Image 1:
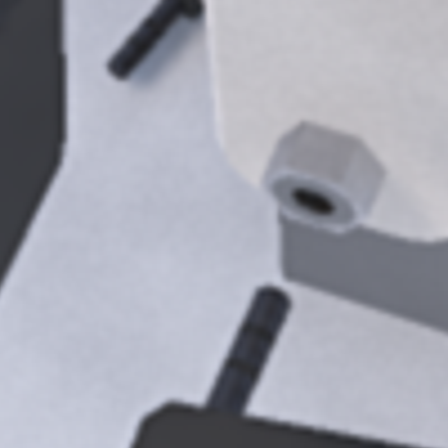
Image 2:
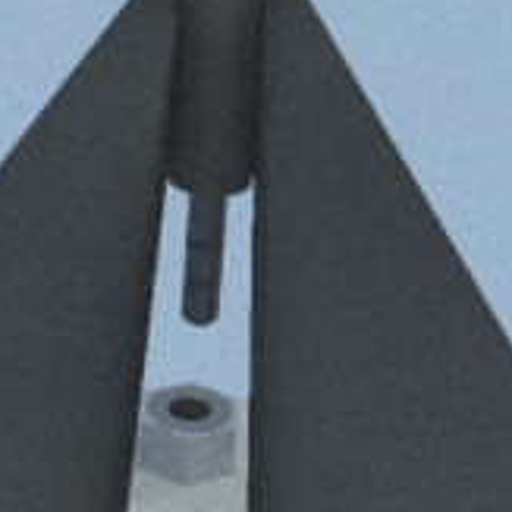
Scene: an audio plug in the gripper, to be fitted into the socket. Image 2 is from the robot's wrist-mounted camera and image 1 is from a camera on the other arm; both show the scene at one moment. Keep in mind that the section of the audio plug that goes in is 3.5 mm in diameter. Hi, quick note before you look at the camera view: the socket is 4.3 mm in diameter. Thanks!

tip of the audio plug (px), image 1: [276, 292]
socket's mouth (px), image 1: [313, 201]
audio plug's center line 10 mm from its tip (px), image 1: [232, 391]
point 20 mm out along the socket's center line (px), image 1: [231, 395]
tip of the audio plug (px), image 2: [199, 320]
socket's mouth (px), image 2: [189, 409]
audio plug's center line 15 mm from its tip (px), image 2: [210, 170]
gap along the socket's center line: 10 mm
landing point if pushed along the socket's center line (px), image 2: [192, 410]
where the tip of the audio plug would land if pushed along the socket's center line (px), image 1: [315, 200]
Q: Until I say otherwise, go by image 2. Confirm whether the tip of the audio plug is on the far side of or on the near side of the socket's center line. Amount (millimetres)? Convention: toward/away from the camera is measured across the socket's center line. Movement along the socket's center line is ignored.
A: 0 mm
